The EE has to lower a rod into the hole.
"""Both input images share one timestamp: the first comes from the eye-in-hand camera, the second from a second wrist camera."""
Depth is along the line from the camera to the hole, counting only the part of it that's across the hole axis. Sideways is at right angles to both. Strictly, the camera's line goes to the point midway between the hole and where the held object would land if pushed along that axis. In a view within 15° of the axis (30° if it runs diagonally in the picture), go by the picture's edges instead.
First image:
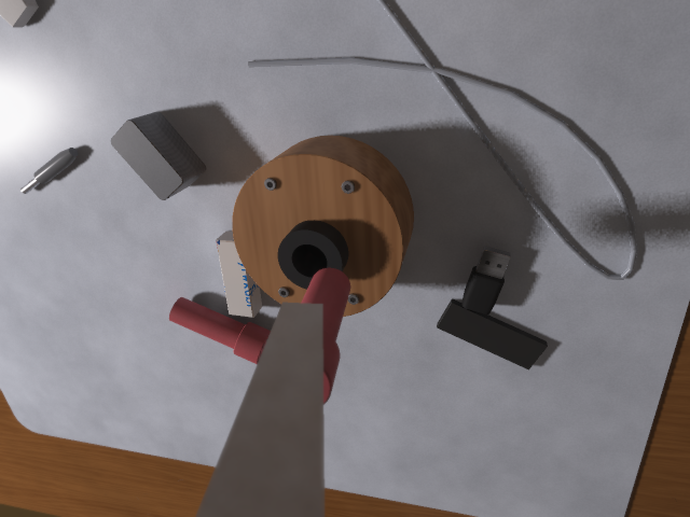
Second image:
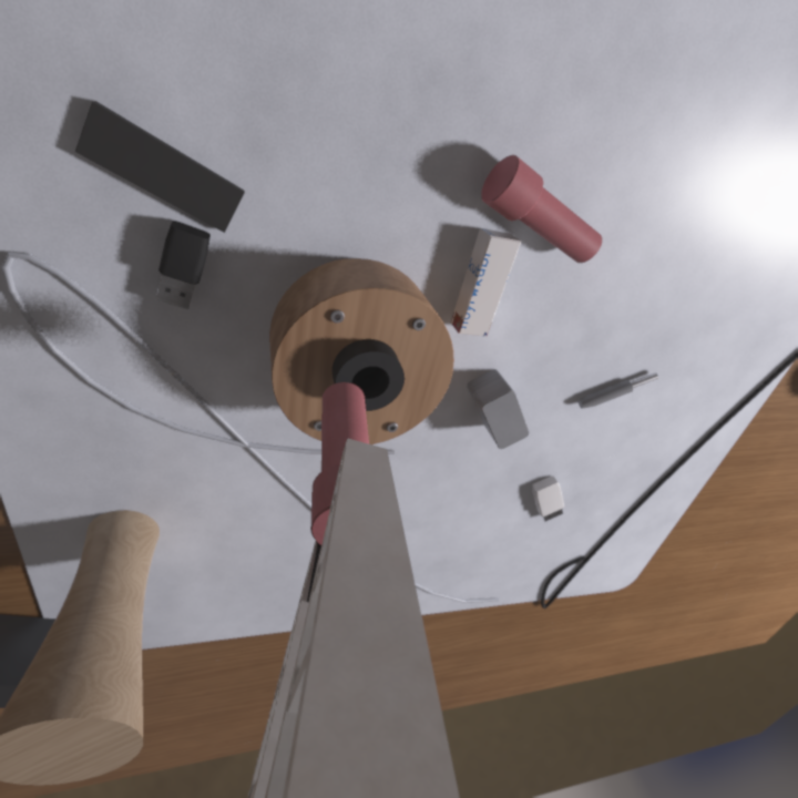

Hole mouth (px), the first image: (309, 261)
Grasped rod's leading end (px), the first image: (330, 285)
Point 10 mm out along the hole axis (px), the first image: (301, 272)
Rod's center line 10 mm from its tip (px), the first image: (326, 299)
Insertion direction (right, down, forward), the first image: [0.26, -0.45, 0.86]
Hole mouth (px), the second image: (370, 382)
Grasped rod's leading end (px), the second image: (343, 399)
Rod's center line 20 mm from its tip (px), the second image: (345, 437)
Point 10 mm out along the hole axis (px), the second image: (375, 397)
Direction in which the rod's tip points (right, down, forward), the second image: [-0.12, -0.59, 0.80]
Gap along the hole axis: 0.0150 m
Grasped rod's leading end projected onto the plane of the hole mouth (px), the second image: (337, 377)
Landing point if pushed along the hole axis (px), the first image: (341, 267)
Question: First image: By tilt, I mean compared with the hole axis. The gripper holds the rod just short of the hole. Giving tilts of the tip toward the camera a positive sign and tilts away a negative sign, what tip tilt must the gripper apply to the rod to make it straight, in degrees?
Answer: +6°
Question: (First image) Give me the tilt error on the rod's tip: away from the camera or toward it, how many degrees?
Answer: Away from the camera, 6°
